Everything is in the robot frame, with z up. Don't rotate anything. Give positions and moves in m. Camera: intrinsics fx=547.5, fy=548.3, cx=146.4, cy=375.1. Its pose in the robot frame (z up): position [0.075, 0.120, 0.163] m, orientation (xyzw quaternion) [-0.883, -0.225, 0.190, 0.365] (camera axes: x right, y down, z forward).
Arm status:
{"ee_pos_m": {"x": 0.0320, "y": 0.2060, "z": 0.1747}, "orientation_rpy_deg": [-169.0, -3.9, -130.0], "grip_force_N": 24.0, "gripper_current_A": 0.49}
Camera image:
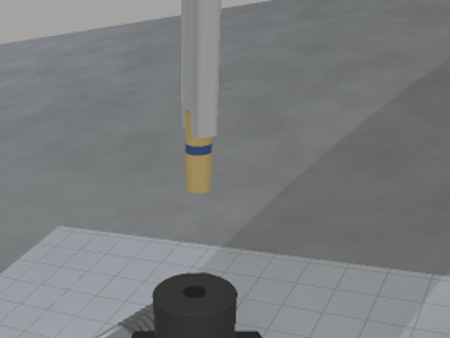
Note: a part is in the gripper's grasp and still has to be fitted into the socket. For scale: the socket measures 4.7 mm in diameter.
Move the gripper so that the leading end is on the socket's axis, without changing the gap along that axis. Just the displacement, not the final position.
{"x": -0.0013, "y": 0.0011, "z": 0.0000}

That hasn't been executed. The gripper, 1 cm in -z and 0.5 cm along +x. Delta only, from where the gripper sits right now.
{"x": 0.0050, "y": 0.0000, "z": -0.0100}

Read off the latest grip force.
24.0 N
